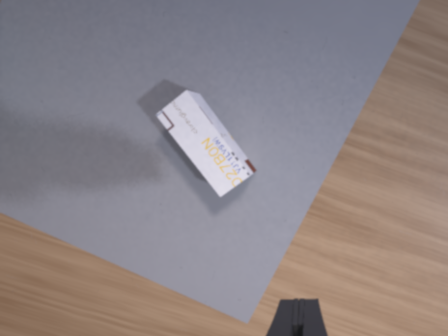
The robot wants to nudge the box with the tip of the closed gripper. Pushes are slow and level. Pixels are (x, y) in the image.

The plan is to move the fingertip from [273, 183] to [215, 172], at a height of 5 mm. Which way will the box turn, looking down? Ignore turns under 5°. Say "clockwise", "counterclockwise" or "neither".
clockwise
